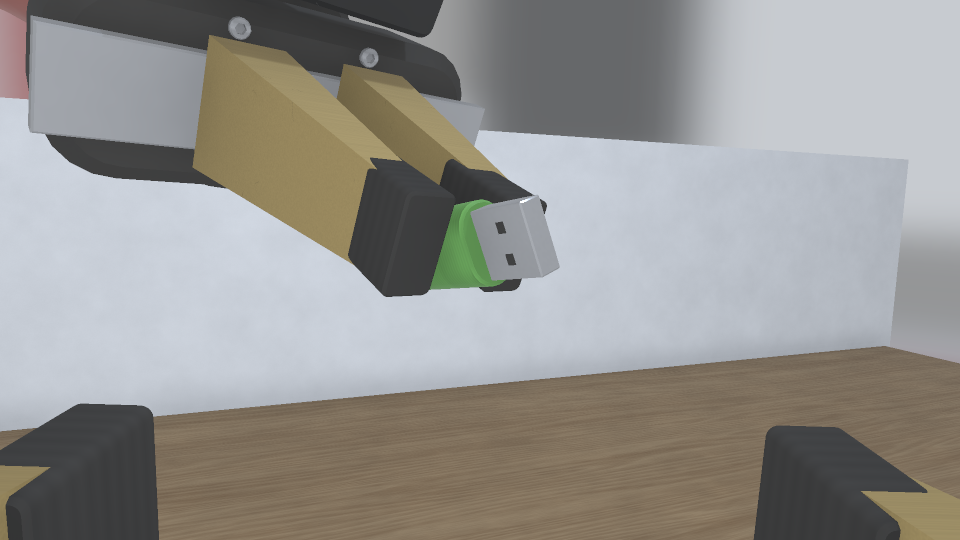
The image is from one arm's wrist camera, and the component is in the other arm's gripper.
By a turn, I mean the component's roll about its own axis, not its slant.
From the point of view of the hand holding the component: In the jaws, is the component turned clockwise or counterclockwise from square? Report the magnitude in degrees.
20 degrees clockwise

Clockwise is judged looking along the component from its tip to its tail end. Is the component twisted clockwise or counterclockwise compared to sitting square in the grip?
Counterclockwise

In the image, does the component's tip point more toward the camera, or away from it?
Toward

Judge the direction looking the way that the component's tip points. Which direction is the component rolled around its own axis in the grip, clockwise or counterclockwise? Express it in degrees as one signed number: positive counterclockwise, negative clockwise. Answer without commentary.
-20

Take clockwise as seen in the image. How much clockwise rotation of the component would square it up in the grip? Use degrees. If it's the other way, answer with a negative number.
+20
